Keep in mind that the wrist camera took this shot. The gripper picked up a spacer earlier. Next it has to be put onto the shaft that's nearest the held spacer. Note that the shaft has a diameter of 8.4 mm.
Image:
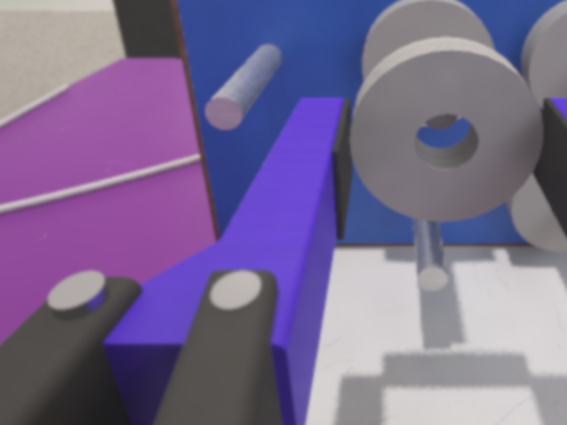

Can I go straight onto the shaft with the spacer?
Yes. It's lined up and straight, so guide it straight on.
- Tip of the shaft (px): (440, 113)
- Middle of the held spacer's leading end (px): (441, 122)
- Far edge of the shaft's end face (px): (443, 129)
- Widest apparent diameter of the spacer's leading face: 177 px
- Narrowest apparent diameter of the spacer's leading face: 158 px
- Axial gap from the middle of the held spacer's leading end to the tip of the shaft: 2.9 mm
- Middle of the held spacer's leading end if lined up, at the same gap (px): (441, 118)
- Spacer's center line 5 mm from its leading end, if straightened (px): (443, 132)
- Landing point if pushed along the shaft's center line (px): (440, 117)
